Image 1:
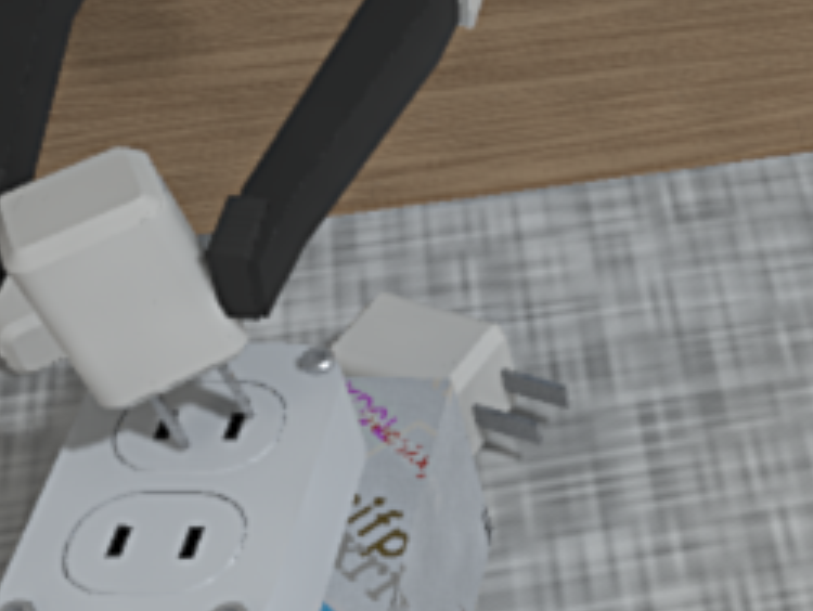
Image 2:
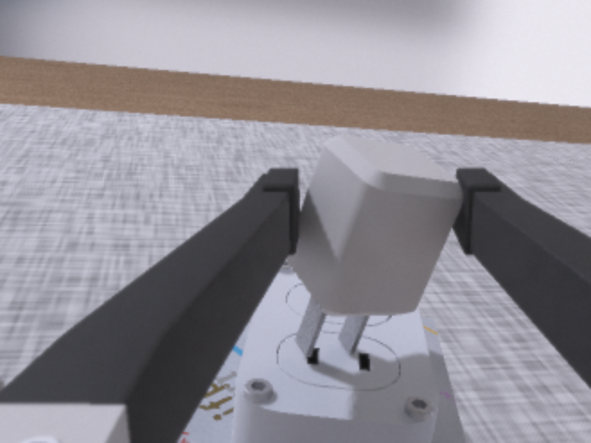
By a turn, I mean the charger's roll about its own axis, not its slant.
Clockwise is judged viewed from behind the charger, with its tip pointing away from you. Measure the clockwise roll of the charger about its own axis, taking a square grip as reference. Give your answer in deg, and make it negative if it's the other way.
-29
